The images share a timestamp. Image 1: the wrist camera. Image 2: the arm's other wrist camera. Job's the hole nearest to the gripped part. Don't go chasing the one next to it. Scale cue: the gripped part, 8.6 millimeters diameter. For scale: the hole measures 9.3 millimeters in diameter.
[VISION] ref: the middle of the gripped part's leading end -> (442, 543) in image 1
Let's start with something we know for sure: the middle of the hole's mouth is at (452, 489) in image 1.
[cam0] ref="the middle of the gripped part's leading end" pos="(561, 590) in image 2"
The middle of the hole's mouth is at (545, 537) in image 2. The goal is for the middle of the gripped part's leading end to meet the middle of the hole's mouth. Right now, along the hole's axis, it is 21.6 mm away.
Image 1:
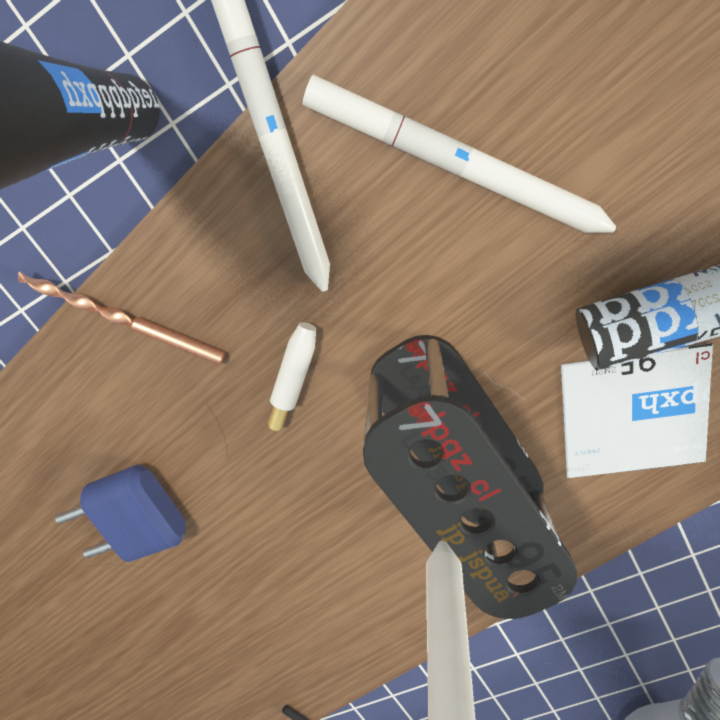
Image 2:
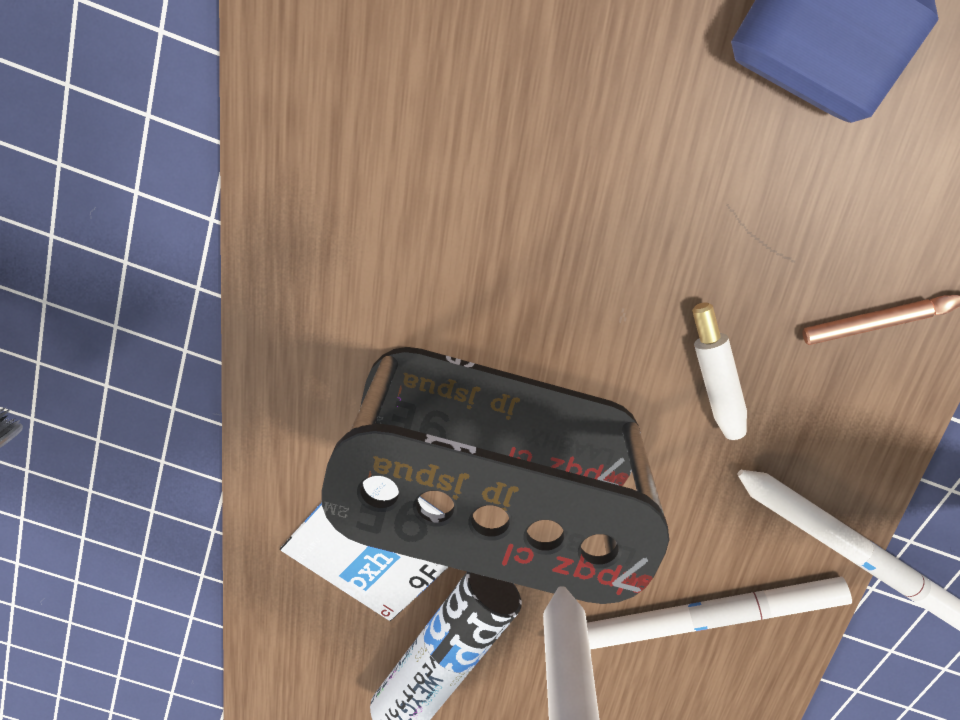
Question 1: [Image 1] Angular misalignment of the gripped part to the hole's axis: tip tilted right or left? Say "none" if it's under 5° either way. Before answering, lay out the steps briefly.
Tip at (442, 543)
30 mm back along its center line: (447, 645)
If it were straight, that would be at (453, 644)
The difference has a component of 5.6 px left
At about 4.86 px/mm, that's 5.6 / 4.86 = 1.2 mm
Its tail end leans asin(1.2 / 30) = 2° that way, so its tip points right
Answer: none
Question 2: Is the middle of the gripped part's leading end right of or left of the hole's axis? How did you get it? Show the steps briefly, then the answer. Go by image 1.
Tip at (442, 543), hole at (452, 489)
Gap along the axis ≈ 21.6 mm
Pushed straight in, it lands at (437, 491)
Its miss has a component of 15.6 px left
Scale that way ≈ 3.51 px/mm
Offset = 15.6 / 3.51 = 4.4 mm
Answer: Left
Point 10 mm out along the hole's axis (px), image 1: (455, 512)
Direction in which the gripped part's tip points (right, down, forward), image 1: [0.09, -0.43, 0.90]
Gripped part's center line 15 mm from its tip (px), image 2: (566, 643)
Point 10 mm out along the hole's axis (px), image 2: (546, 565)
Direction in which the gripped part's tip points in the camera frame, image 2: [0.04, -0.38, 0.92]
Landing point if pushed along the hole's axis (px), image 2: (557, 526)
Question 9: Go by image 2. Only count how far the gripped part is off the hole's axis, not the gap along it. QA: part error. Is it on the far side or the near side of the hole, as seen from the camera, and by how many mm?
Near side, 3.2 mm
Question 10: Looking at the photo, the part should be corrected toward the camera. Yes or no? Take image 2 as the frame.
No
